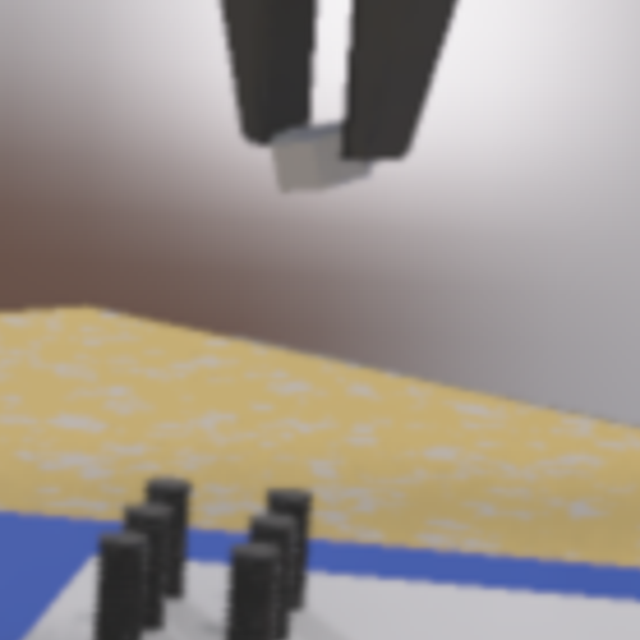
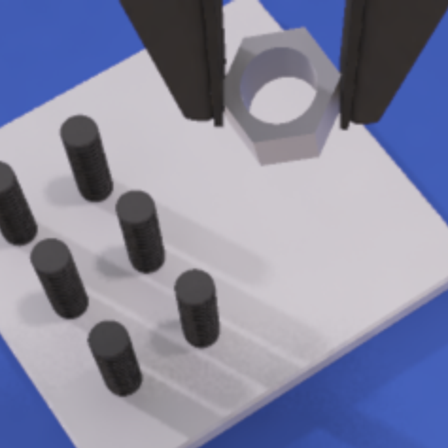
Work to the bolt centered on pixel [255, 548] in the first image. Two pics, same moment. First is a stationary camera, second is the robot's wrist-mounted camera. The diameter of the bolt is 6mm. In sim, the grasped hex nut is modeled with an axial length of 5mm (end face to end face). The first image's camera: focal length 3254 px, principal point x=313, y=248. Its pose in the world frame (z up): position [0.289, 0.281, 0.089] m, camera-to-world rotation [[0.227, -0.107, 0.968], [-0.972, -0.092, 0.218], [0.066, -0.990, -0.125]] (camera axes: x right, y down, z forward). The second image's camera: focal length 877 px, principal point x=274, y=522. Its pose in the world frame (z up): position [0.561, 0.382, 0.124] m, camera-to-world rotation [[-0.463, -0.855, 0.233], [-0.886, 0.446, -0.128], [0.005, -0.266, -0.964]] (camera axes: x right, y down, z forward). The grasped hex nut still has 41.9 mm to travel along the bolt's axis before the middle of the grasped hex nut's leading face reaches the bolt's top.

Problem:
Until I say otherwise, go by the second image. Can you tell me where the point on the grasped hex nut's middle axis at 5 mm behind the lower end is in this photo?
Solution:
x=278, y=85
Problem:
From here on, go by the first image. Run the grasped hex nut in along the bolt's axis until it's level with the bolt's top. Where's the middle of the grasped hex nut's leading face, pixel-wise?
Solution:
x=301, y=578
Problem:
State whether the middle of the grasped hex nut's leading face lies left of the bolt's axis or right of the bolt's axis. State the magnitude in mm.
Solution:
right, 5 mm
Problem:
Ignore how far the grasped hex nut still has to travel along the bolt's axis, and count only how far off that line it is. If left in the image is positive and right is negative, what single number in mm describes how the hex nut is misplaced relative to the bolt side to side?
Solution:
-5 mm
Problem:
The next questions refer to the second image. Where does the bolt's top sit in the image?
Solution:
x=194, y=286
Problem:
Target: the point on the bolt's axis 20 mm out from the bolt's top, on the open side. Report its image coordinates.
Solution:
x=180, y=198
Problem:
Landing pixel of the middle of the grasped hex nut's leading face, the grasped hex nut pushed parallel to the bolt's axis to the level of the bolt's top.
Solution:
x=280, y=326
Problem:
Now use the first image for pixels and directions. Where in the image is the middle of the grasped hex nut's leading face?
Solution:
x=328, y=179
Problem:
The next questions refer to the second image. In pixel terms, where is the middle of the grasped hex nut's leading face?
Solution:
x=285, y=113
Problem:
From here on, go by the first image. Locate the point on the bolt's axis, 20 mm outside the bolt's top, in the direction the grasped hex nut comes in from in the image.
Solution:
x=266, y=366
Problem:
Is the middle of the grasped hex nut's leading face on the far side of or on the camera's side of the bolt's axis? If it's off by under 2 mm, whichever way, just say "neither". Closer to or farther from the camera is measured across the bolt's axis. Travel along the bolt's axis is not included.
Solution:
camera's side
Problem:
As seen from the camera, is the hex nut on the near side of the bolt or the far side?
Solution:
near
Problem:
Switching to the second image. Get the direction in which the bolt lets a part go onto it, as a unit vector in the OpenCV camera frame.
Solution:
[-0.01, 0.27, 0.96]
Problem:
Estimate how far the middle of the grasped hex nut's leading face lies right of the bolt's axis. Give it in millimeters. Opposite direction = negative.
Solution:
12
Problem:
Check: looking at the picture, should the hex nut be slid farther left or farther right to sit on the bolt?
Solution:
Farther left
